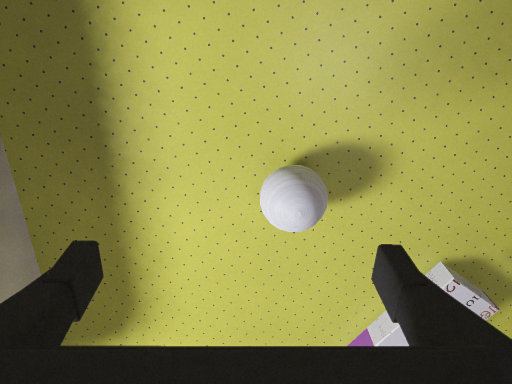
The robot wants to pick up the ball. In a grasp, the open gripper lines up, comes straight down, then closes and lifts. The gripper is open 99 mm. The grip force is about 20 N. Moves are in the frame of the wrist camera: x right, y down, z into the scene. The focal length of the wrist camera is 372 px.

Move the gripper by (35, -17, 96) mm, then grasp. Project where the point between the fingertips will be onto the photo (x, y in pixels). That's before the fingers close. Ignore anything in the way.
(302, 205)

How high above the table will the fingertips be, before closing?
20 mm

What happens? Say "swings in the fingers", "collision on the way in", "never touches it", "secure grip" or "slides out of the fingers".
secure grip

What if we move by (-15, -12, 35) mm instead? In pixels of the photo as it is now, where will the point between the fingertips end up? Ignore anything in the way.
(209, 219)

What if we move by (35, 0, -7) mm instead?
(339, 265)
